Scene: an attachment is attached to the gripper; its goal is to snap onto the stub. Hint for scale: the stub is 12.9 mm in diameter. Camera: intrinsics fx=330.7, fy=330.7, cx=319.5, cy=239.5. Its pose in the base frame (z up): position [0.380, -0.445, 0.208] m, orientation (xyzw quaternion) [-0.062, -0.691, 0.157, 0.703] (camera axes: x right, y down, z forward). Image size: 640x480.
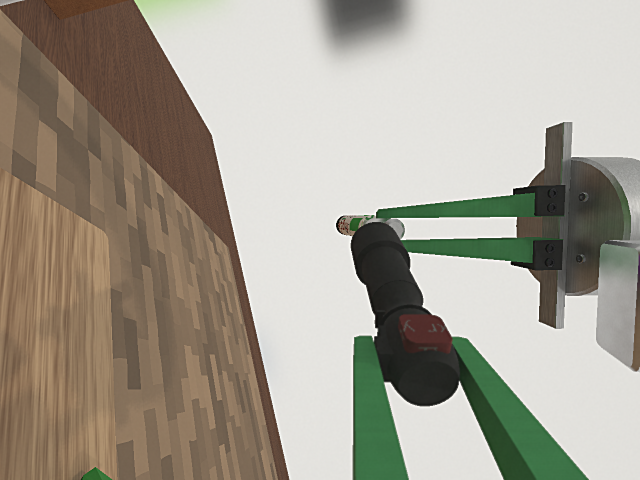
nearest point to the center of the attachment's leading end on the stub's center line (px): [403, 231]

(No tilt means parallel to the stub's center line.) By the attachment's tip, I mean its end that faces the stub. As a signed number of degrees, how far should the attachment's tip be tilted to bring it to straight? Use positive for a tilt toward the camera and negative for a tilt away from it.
+5°

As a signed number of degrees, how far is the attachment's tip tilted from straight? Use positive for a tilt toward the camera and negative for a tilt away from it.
-5°

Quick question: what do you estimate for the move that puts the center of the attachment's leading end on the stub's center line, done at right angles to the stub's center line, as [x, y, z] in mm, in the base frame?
[-0.9, -1.8, 16.0]
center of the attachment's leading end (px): [374, 244]
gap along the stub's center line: 11.6 mm

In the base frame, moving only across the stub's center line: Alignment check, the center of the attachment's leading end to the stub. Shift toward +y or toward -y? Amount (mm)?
1.8 mm -y
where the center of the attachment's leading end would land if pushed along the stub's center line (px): [367, 242]
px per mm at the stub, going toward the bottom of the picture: 1.9

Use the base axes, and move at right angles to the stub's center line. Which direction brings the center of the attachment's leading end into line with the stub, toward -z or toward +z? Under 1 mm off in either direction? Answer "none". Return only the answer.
+z

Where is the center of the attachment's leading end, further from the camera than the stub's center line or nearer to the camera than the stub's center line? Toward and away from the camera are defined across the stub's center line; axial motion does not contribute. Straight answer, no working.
nearer

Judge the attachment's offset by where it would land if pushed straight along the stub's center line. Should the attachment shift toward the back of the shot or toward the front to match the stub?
Toward the back
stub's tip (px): [394, 230]
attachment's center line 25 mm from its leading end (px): [383, 268]
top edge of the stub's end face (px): [396, 222]

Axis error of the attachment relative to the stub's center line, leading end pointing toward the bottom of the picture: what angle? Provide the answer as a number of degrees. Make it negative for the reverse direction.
-20

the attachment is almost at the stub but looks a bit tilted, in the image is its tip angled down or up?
its tip is angled up.
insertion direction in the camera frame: [-0.15, -0.07, 0.99]
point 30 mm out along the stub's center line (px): [420, 233]
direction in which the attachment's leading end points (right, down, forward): [0.00, -0.39, 0.92]

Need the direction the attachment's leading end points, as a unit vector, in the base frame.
[-0.86, -0.49, 0.15]
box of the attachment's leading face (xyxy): [350, 221, 398, 265]
